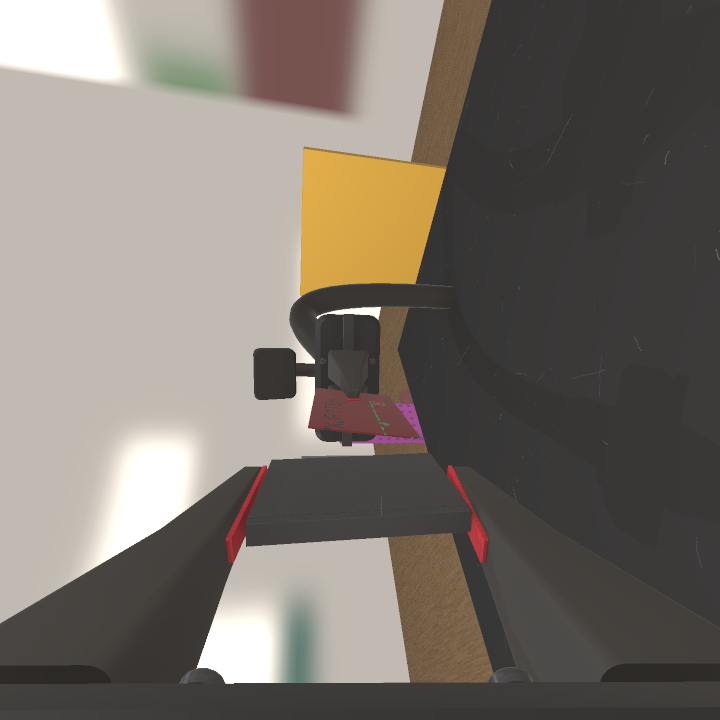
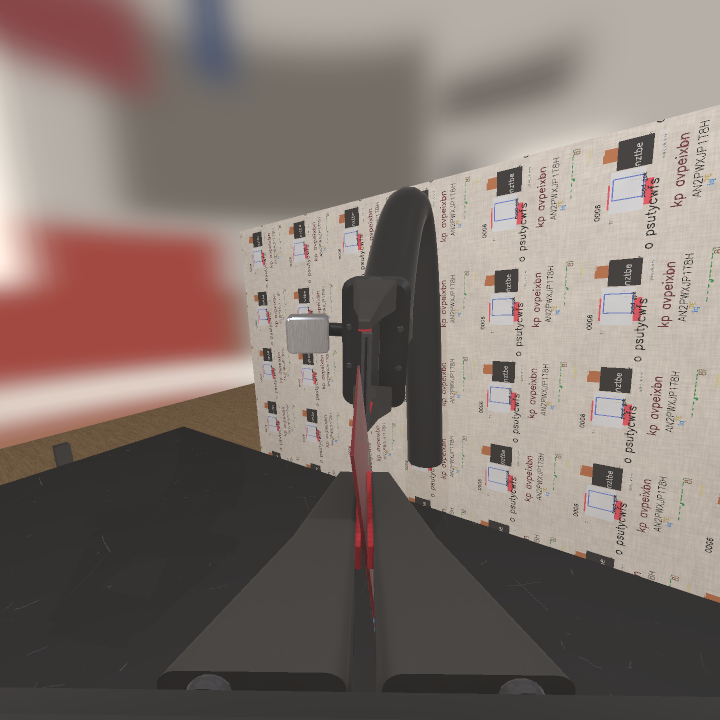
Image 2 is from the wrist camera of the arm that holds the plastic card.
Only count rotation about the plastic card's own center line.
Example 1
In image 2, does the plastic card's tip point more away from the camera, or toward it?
Away

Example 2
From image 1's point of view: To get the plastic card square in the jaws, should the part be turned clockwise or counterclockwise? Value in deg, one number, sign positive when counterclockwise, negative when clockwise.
7

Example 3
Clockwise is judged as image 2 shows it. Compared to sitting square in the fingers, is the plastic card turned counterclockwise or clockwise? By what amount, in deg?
Counterclockwise, 7 degrees

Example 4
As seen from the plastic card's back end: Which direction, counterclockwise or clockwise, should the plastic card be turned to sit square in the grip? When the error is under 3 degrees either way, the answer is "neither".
Clockwise

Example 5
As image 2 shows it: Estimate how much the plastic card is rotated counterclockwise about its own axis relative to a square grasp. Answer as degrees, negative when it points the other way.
7
